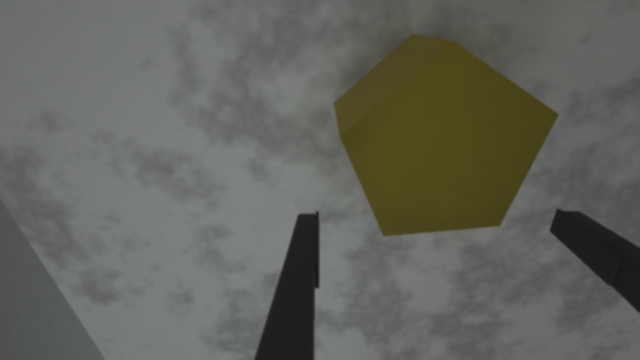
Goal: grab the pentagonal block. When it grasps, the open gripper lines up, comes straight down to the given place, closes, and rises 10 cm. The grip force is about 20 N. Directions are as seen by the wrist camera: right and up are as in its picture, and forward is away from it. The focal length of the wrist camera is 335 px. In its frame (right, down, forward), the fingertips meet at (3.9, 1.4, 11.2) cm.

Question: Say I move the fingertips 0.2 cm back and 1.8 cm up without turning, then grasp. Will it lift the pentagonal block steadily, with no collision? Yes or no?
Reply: Yes
